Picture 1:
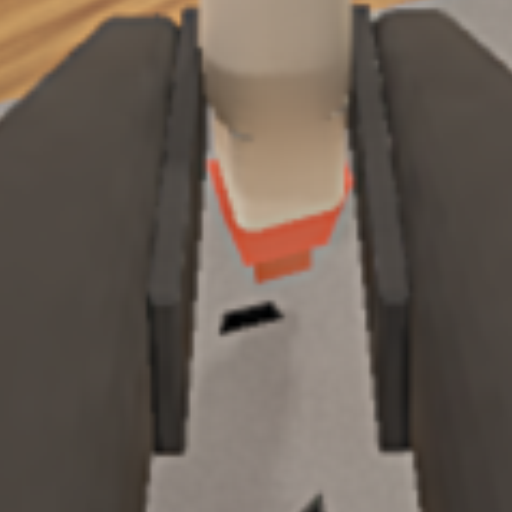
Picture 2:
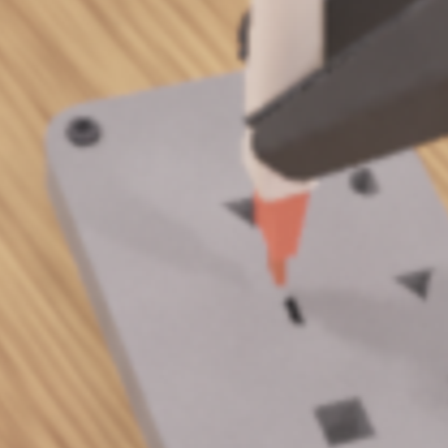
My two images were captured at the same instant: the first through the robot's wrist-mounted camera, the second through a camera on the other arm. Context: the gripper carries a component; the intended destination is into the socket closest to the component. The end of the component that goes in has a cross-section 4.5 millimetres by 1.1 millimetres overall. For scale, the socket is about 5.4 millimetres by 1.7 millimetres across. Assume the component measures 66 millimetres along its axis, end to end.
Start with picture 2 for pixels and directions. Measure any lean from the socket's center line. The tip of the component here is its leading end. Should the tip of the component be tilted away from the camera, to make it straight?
No
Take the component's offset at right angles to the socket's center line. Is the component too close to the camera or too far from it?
Too far
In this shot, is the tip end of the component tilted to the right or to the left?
It's tilted to the right.
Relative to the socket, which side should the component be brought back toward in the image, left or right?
Right
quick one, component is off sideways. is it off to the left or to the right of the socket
to the left
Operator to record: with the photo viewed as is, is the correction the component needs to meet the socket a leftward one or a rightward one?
Rightward
